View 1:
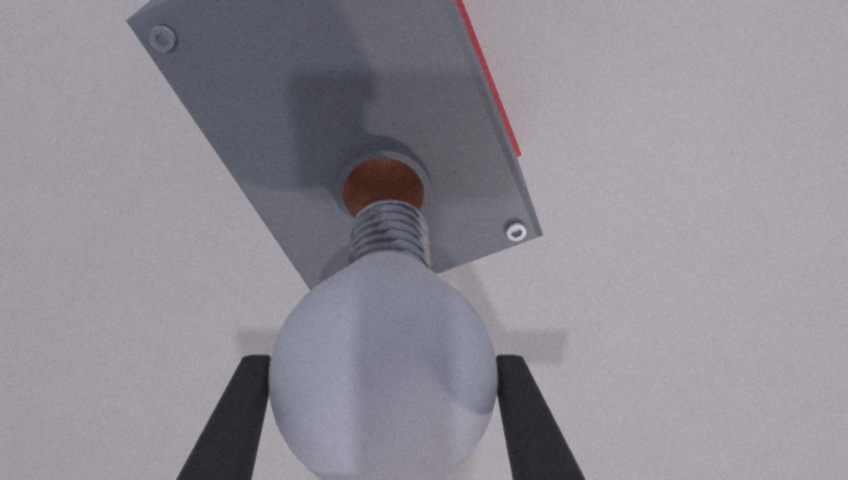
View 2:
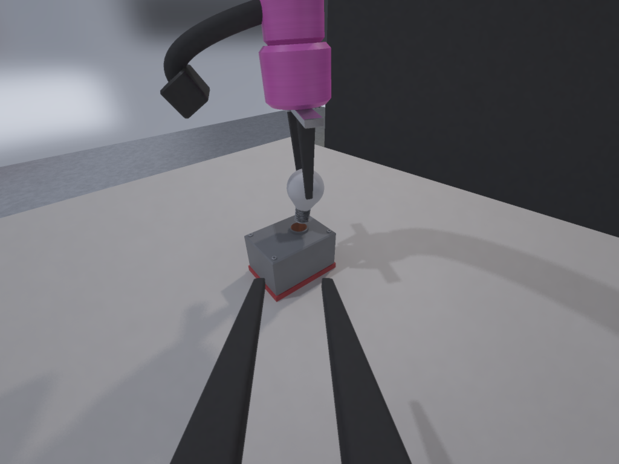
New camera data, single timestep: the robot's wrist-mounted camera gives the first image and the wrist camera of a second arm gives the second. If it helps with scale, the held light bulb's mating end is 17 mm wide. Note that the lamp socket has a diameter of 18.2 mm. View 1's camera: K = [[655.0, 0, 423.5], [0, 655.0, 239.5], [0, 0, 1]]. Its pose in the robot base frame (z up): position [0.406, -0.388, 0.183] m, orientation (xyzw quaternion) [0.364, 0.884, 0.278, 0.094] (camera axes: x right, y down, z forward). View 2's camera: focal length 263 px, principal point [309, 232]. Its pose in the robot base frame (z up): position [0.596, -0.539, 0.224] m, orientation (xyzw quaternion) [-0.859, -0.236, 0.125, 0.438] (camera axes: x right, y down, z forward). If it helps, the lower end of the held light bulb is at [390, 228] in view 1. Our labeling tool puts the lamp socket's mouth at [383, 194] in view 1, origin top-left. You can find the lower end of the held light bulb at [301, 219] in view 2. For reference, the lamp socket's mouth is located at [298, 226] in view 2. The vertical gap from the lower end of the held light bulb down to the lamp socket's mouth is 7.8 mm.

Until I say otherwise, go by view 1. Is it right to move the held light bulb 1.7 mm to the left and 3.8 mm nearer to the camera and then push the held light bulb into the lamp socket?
Not yet. Tilt the held light bulb's back end 7° nearer to the camera, pivoting on its leading end. Then make that move, and push it straight in.
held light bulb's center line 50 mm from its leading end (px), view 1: [382, 431]
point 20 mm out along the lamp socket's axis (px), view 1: [382, 245]
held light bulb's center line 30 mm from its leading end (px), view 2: [304, 195]
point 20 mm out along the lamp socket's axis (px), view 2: [298, 211]
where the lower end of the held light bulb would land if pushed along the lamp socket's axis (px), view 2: [301, 225]
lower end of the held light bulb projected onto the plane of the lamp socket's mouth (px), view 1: [390, 209]
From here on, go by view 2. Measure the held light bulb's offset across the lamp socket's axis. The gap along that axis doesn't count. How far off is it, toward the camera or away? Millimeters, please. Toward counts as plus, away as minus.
-2.3 mm
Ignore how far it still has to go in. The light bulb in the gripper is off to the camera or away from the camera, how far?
Away from the camera, 2.3 mm.
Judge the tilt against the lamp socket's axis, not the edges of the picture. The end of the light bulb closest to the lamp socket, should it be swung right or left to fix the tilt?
It should be swung right.
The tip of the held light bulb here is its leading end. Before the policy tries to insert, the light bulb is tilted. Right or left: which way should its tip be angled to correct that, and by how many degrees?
Right, 7 degrees
